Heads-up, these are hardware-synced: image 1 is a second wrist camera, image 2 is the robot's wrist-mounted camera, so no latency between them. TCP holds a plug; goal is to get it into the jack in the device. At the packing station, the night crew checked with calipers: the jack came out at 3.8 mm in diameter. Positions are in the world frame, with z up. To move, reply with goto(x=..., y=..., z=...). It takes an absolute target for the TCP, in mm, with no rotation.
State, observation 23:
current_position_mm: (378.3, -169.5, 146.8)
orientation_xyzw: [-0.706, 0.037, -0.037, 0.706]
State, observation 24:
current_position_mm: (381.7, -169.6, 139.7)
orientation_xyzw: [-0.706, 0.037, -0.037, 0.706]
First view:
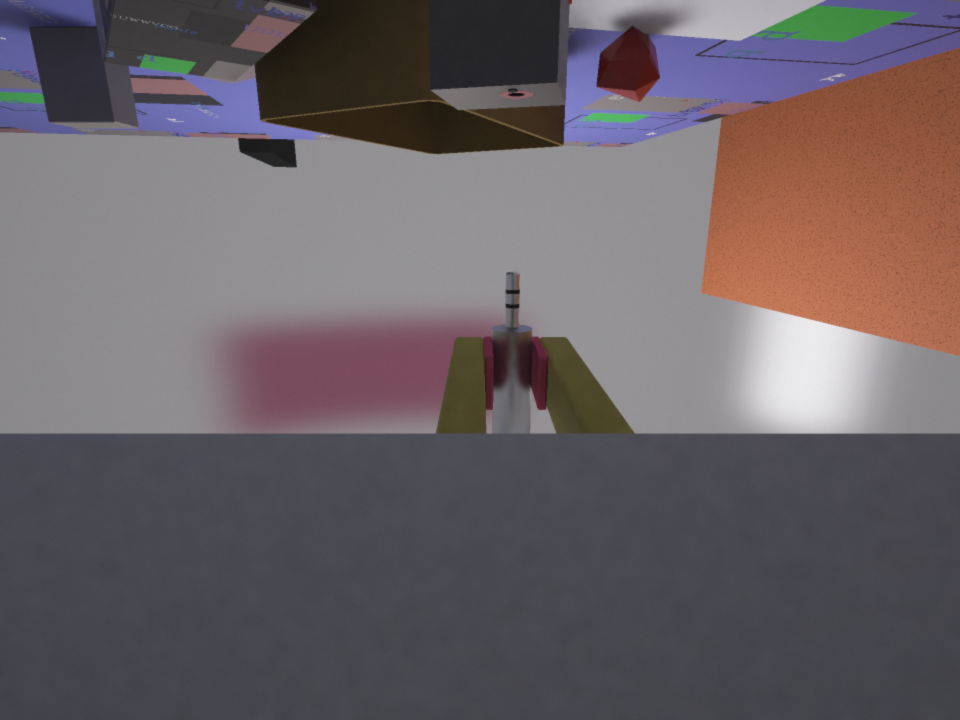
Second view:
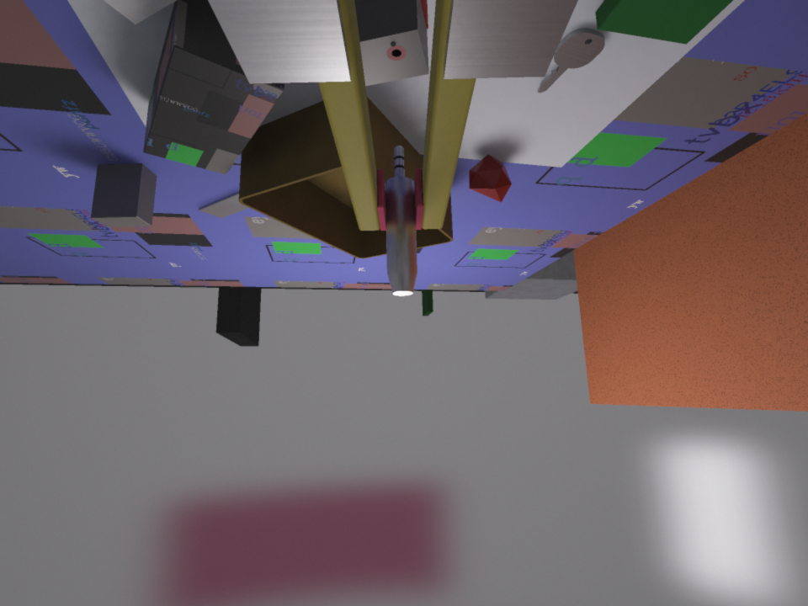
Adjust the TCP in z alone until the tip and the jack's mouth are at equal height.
goto(x=381.7, y=-169.6, z=100.6)
